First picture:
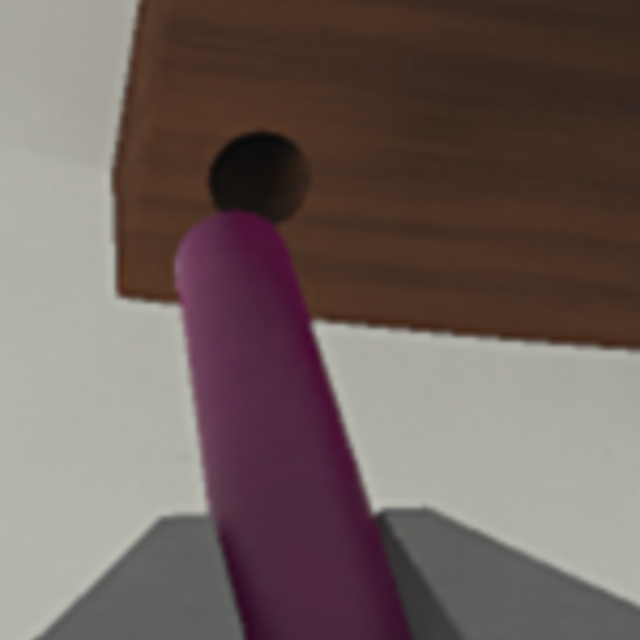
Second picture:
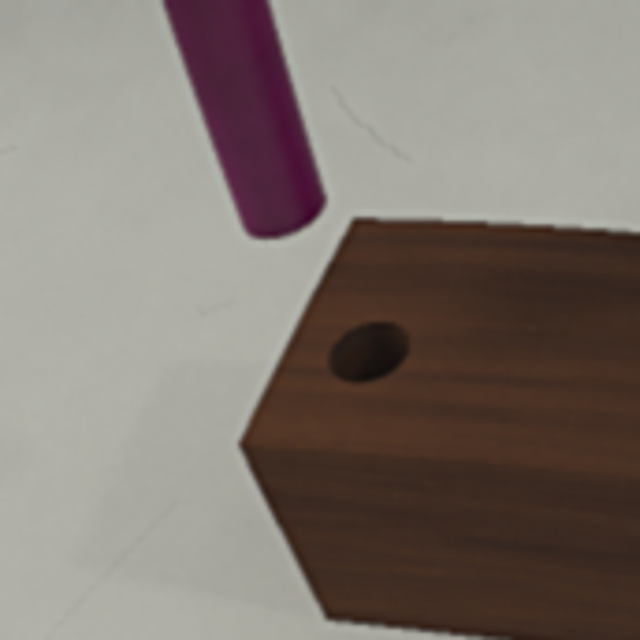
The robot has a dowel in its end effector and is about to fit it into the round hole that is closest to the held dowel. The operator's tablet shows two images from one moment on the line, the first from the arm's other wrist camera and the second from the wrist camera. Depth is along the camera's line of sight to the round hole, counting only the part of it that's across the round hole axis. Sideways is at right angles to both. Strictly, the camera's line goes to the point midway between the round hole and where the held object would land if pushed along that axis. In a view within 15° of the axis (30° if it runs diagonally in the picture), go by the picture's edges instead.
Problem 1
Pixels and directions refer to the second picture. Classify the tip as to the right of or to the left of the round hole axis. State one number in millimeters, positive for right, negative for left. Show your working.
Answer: Tip at (284, 210), round hole at (369, 351)
Gap along the axis ≈ 17.0 mm
Pushed straight in, it lands at (332, 351)
Its miss has a component of 34.4 px left
Scale that way ≈ 11.24 px/mm
Offset = 34.4 / 11.24 = 3.1 mm
Answer: -3.1
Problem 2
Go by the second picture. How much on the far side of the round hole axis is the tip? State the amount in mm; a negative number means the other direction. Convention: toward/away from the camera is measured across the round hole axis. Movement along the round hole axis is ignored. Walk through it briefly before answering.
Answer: The second picture: tip at (284, 210), round hole at (369, 351)
The first picture: tip at (232, 265), round hole at (259, 180)
Let g be the gap along the axis, d the offset away from the second picture's camera, and s the offset to the right in the second picture
s ≈ -3.1 mm
In the second picture it looks 13.6 mm out along the axis: 0.73 g + 0.68 d + 0.01 s = 13.6
In the first picture it looks 4.6 mm out along the axis: 0.35 g - 0.93 d - 0.1 s = 4.6
Solving: g = 17.0 mm, d = 1.8 mm
Answer: +1.8
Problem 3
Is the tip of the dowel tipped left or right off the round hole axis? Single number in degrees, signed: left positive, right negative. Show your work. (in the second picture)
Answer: Tip at (284, 210)
10 mm back along its center line: (252, 114)
If it were straight, that would be at (252, 114)
The difference has a component of 0.3 px left
At about 13.43 px/mm, that's 0.3 / 13.43 = 0.0 mm
Its tail end leans asin(0.0 / 10) = 0° that way
Answer: 0
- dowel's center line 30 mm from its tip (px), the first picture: (290, 520)
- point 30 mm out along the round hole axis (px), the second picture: (285, 80)
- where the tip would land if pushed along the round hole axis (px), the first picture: (211, 176)
